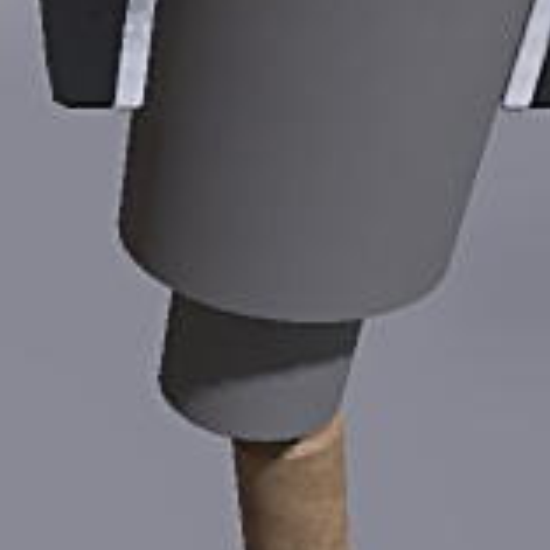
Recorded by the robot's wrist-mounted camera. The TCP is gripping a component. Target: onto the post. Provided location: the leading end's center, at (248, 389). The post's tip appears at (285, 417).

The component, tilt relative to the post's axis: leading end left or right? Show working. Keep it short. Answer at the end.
Leading end at (248, 389)
20 mm back along its center line: (302, 136)
If it were straight, that would be at (223, 145)
The difference has a component of 79.6 px right
At about 15.79 px/mm, that's 79.6 / 15.79 = 5.0 mm
Its tail end leans asin(5.0 / 20) = 14° that way, so its leading end points left
So: Left

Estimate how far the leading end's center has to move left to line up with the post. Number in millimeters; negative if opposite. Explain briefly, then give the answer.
Leading end at (248, 389), post at (285, 417)
Gap along the axis ≈ 5.1 mm
Pushed straight on, it lands at (253, 442)
Its miss has a component of 34.1 px left
Scale that way ≈ 13.12 px/mm
Offset = 34.1 / 13.12 = 2.6 mm
So: -2.6

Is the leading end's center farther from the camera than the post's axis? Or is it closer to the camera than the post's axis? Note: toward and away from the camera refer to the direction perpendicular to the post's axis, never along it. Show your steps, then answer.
Leading end at (248, 389), post at (285, 417)
Gap along the axis ≈ 5.1 mm
Pushed straight on, it lands at (253, 442)
Its miss has a component of 21.0 px closer to the camera
Scale that way ≈ 7.79 px/mm
Offset = 21.0 / 7.79 = 2.7 mm
So: Closer
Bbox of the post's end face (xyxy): [238, 389, 333, 446]
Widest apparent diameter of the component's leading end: 183 px
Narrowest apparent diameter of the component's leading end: 100 px
